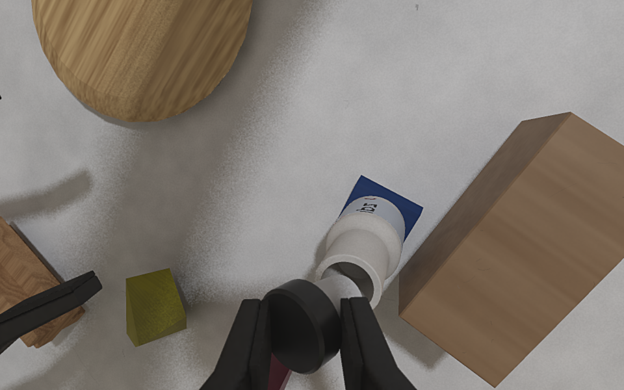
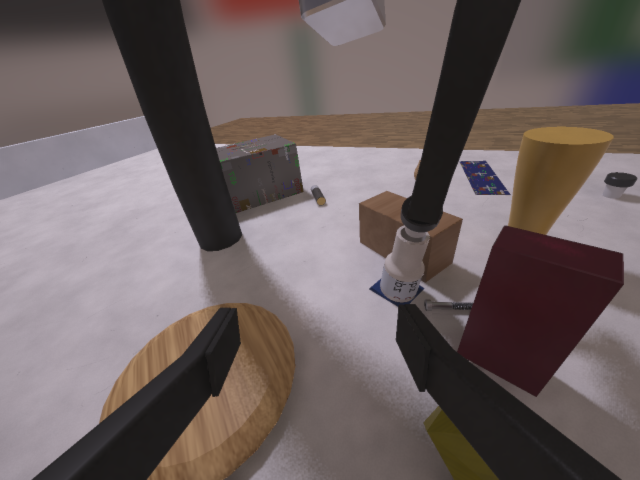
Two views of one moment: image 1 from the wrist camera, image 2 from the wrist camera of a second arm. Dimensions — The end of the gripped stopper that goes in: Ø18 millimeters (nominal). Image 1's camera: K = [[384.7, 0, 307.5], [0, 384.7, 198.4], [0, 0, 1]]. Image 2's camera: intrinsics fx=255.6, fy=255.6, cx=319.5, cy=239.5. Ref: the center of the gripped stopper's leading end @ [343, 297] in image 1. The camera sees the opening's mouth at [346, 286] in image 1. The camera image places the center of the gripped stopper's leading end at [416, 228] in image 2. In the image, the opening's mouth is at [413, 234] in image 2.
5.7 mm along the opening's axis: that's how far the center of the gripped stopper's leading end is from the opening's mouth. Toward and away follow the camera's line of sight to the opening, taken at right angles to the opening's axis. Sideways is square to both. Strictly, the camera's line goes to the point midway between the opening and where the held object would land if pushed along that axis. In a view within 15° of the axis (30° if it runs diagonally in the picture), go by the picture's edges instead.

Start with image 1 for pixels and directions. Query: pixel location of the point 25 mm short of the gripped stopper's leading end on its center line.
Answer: [290, 331]

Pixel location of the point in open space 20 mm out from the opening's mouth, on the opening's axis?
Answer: [333, 318]

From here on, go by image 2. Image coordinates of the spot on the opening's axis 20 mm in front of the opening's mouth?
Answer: [419, 211]

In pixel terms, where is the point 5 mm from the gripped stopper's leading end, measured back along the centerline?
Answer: [417, 225]

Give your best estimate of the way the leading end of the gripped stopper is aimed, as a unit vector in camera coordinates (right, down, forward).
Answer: [0.18, 0.44, 0.88]

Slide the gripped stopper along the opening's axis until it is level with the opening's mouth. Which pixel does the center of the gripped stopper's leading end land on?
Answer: [414, 234]

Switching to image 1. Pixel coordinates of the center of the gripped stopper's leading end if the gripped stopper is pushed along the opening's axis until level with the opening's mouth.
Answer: [346, 289]

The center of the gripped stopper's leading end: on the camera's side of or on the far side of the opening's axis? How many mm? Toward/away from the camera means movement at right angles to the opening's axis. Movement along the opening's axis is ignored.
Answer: far side, 0.8 mm

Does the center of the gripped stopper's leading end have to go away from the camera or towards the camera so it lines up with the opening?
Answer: towards

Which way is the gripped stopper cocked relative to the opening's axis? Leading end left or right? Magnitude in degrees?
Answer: right, 23.2 deg

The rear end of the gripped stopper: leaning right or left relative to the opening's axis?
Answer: left

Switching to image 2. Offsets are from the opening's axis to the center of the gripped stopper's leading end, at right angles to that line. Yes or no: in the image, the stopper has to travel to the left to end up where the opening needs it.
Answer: Yes

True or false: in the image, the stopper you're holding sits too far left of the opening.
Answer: False
